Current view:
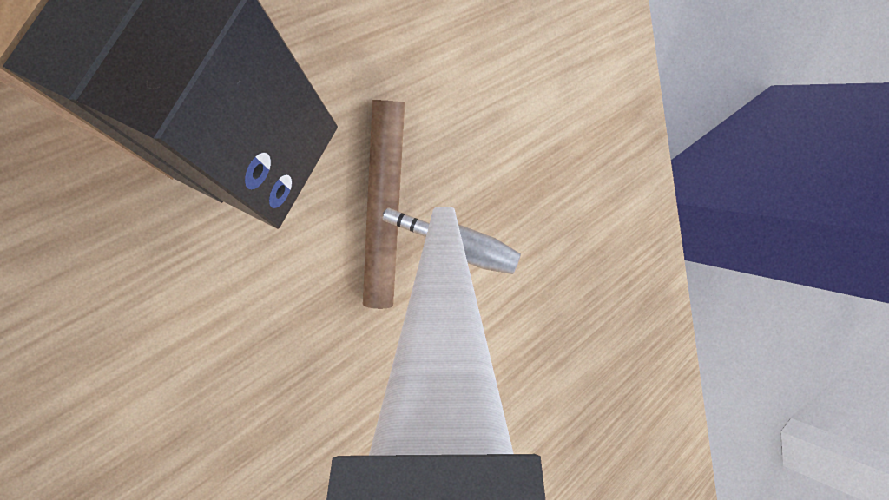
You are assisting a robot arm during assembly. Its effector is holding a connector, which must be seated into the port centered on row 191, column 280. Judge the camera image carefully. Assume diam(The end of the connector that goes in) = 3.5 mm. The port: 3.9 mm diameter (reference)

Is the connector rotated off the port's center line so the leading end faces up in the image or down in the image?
down

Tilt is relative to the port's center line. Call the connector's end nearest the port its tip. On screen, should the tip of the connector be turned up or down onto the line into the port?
up

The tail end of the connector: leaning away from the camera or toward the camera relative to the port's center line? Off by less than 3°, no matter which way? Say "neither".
neither
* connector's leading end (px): (384, 213)
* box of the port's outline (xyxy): [275, 184, 285, 198]
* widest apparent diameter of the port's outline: 15 px
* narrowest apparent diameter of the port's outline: 7 px
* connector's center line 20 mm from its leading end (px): (459, 242)
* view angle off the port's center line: 63.1°
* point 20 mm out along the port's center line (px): (347, 224)
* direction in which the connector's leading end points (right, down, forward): [-0.92, -0.35, 0.18]
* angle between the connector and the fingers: 68.1°

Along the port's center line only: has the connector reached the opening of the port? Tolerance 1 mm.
no
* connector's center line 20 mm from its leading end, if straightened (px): (456, 248)
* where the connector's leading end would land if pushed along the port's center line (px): (291, 169)
